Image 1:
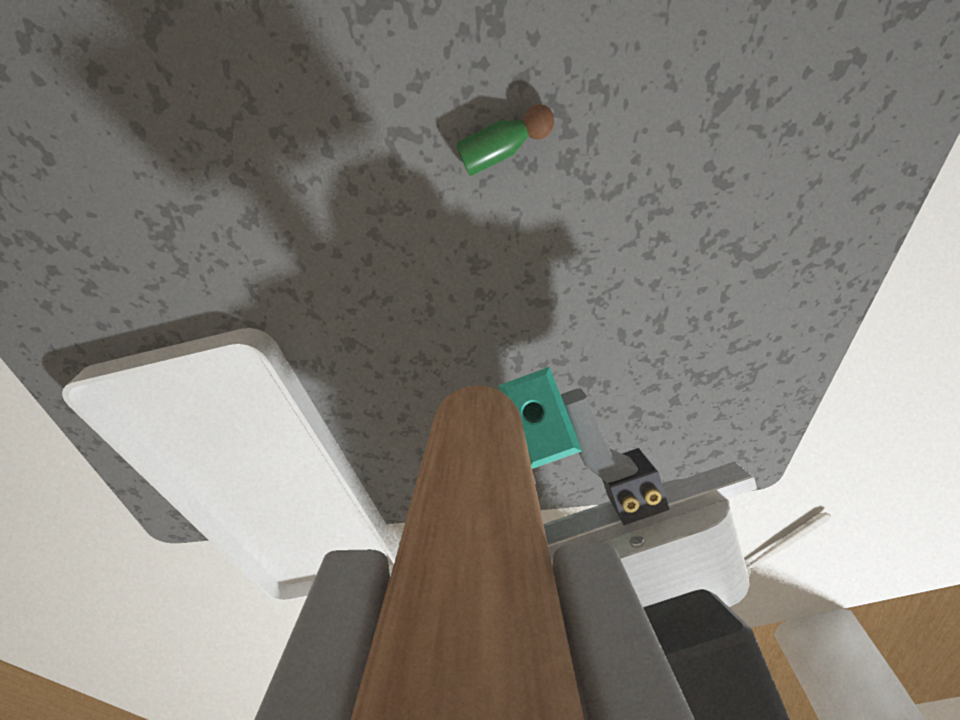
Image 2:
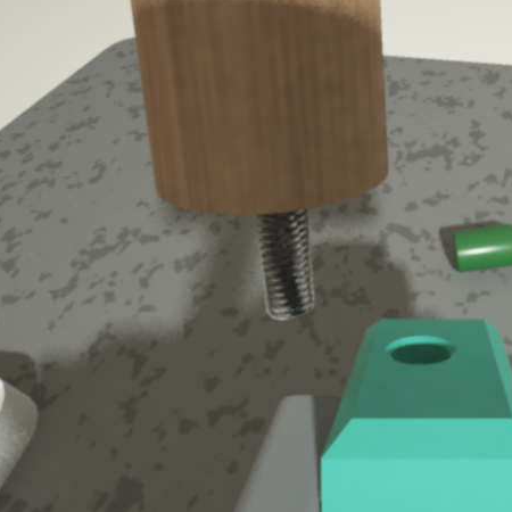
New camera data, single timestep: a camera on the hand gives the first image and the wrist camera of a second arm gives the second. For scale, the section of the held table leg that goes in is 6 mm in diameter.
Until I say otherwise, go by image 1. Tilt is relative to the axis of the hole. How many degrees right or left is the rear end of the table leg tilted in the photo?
5° right.

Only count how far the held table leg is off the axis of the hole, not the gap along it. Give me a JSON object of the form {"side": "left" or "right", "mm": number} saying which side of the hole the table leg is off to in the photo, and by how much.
{"side": "left", "mm": 17.7}

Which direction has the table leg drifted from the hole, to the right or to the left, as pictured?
It has drifted to the left.

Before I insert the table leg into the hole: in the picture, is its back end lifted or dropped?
Dropped
